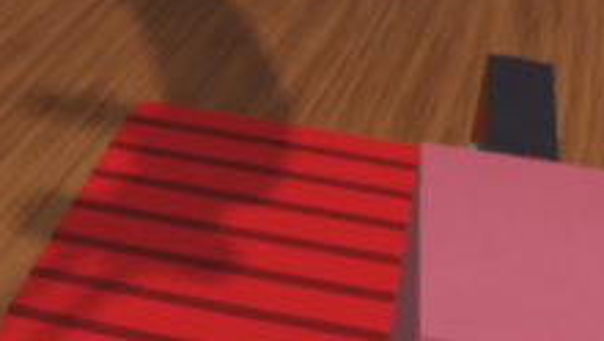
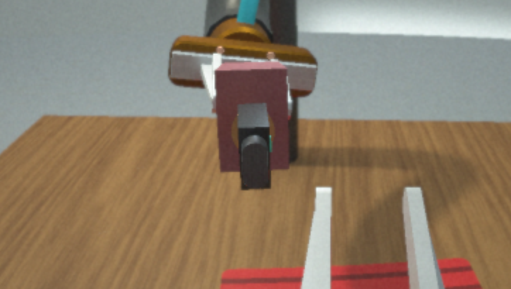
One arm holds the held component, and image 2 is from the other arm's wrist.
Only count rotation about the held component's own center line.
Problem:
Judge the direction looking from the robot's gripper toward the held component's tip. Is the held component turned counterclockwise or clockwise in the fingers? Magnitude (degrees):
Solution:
clockwise, 8°
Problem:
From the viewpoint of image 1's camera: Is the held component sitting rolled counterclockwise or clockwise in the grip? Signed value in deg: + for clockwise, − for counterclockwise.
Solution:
8
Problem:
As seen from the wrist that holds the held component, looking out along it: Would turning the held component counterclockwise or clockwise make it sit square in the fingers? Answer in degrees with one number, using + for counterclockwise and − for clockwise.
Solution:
8
